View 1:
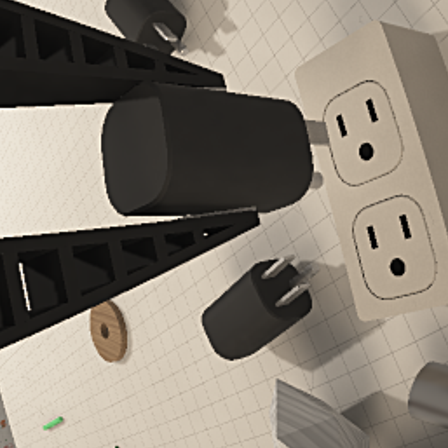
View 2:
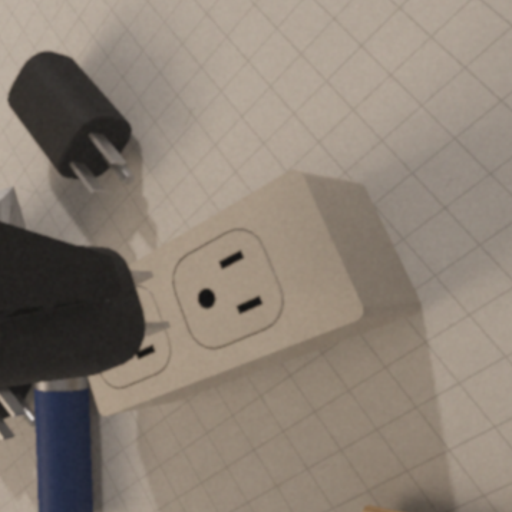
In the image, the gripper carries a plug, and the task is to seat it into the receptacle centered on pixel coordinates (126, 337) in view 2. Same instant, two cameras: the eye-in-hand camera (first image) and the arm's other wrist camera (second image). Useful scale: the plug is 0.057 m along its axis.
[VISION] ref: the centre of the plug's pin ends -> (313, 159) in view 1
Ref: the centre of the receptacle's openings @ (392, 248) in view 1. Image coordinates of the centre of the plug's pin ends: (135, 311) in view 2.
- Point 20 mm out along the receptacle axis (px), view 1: (352, 258)
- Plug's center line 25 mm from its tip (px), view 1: (245, 155)
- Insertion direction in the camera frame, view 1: [0.80, 0.01, 0.60]
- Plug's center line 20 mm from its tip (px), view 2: (81, 312)
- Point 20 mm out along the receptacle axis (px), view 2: (79, 342)
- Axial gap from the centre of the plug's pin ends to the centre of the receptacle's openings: 27.6 mm
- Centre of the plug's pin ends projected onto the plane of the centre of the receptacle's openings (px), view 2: (202, 307)
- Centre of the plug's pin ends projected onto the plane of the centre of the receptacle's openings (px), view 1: (372, 156)

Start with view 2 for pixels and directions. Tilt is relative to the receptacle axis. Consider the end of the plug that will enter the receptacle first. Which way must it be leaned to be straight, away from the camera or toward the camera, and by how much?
Toward the camera, 3°

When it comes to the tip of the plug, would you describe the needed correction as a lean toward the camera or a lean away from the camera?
Toward

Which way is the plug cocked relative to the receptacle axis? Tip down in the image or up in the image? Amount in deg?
Down, 1°

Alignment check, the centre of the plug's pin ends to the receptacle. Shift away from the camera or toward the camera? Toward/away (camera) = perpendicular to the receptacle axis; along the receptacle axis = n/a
Away

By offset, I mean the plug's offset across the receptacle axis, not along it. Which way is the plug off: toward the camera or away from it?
Toward the camera, 27.6 mm.
